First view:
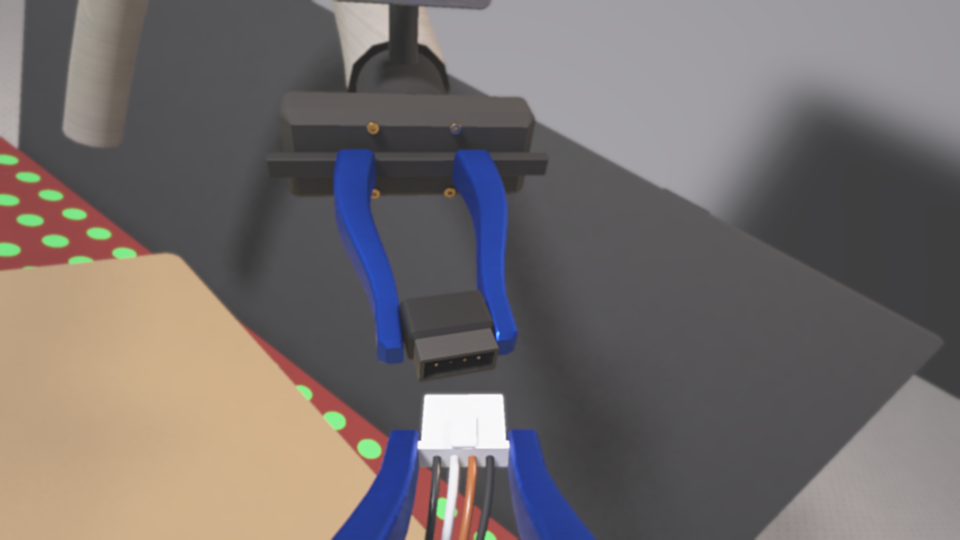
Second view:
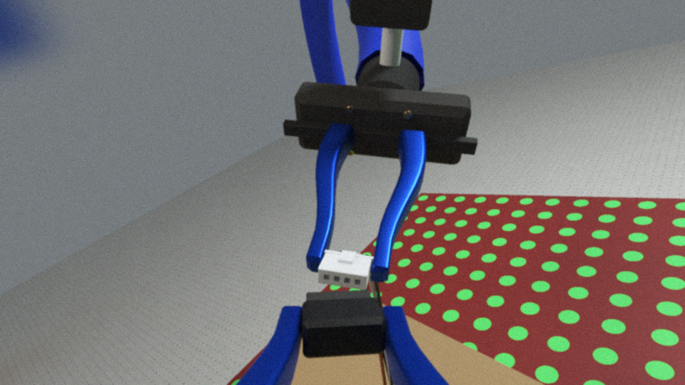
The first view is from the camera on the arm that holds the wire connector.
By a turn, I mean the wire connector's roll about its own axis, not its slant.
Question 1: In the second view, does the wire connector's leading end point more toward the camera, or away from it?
toward
